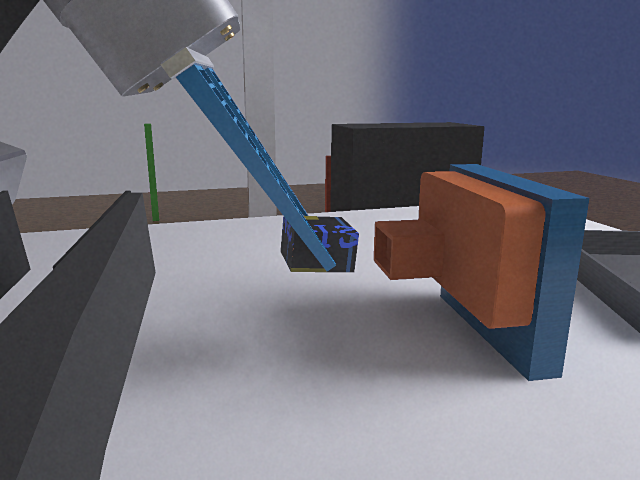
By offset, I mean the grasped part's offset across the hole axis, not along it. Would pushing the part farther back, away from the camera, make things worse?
No

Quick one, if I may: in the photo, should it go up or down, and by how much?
Down, 4 mm

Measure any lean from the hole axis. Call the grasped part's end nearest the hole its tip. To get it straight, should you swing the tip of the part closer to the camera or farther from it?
closer

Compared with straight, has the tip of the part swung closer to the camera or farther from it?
farther

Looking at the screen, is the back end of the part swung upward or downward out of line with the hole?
upward

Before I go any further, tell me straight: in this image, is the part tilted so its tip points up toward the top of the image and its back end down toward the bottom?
No
